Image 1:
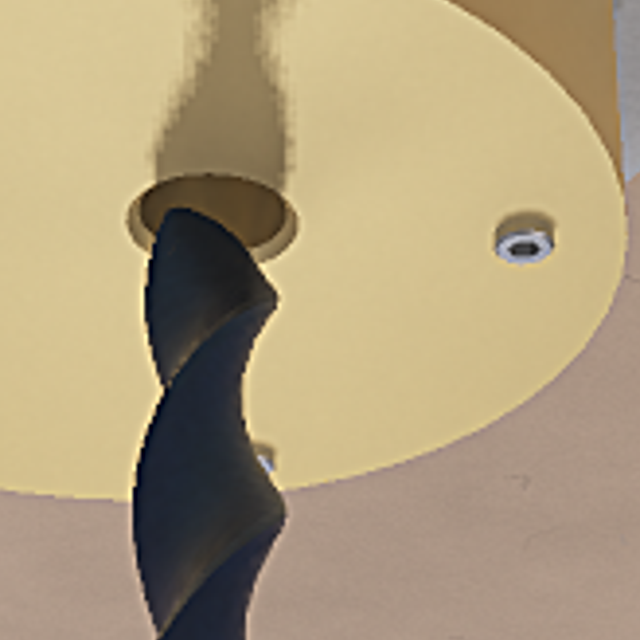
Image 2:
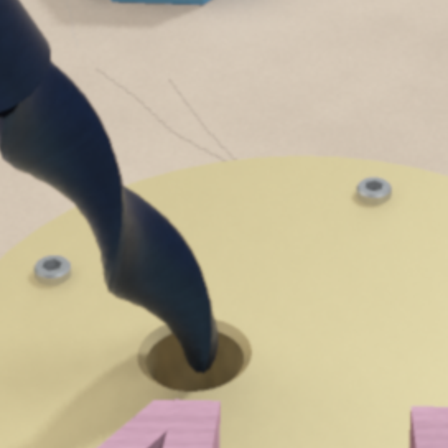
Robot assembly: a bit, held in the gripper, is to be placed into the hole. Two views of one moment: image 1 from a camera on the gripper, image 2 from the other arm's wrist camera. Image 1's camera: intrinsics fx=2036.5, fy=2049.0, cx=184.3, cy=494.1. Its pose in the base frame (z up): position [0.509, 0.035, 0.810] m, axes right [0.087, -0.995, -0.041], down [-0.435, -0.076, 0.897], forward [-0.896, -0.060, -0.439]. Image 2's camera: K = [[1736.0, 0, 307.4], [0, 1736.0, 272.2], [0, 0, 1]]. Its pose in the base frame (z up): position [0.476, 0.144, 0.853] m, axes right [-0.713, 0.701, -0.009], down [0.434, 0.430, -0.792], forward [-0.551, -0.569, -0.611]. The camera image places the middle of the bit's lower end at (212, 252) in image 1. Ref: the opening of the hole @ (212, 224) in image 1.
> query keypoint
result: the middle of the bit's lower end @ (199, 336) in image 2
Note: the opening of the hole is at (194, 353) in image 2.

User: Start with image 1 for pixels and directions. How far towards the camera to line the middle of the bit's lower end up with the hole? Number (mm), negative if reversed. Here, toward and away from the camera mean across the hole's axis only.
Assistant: 1.1
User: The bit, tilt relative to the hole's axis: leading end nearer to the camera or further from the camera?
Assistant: further
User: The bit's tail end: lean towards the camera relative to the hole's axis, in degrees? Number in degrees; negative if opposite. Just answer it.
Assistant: 26
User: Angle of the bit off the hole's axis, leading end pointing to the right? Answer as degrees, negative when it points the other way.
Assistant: -1
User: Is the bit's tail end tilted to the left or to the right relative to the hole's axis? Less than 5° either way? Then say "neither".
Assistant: neither
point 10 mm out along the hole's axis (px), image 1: (207, 337)
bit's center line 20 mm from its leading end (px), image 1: (210, 404)
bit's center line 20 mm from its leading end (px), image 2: (132, 245)
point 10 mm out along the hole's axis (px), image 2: (190, 285)
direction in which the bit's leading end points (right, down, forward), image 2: [0.31, 0.51, 0.80]
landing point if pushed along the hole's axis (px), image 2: (200, 348)
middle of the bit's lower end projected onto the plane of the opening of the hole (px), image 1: (213, 232)
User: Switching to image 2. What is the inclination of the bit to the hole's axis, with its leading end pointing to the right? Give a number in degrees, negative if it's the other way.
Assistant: 19
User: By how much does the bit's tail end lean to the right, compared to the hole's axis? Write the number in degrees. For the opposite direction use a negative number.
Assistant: -19
